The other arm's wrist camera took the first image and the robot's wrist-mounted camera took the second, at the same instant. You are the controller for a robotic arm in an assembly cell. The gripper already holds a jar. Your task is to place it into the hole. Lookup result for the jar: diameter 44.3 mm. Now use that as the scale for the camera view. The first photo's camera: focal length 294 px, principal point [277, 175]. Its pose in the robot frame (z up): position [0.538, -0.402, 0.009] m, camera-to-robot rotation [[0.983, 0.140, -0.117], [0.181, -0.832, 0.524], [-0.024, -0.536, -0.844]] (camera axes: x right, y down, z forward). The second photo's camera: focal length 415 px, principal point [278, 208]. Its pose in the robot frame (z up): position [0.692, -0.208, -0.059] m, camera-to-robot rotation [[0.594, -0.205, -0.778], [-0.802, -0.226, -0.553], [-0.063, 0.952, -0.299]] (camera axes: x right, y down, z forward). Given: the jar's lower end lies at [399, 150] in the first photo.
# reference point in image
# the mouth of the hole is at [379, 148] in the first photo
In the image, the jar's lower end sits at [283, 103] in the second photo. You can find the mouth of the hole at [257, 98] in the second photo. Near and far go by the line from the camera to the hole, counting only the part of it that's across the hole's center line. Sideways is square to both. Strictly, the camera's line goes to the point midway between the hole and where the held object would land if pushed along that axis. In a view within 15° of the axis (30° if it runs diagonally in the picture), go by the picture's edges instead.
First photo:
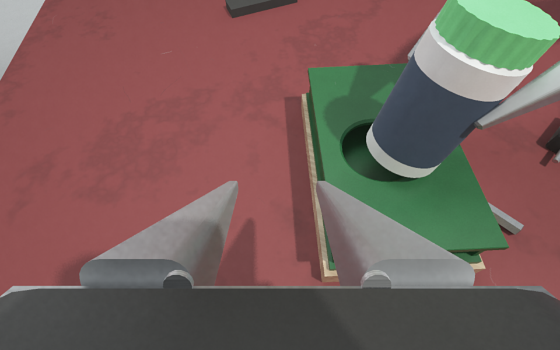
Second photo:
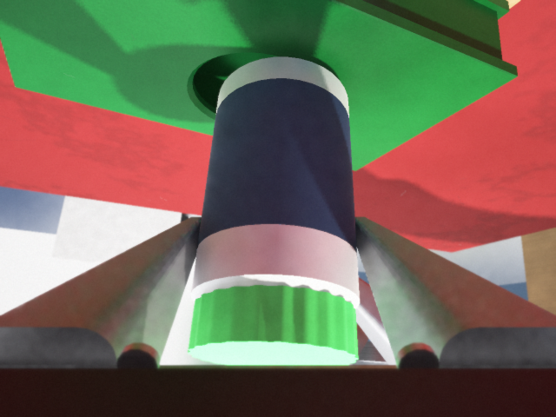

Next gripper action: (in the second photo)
Swing the jar's tail end 11 degrees away from the camera, pivoting on its leading end. Move the jar 9.1 mm left and 6.7 mm away from the camera. Then push it straight in.
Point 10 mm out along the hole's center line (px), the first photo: [384, 138]
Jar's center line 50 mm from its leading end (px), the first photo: [451, 82]
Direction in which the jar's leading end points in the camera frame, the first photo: [-0.16, 0.58, 0.80]
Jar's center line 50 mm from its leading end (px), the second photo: [277, 235]
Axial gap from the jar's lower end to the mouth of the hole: 5.3 mm
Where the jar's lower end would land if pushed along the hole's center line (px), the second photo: [284, 90]
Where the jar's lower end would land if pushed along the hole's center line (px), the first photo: [397, 155]

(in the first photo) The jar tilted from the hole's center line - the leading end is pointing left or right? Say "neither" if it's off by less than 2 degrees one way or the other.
Left

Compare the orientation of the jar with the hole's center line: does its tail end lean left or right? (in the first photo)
Right
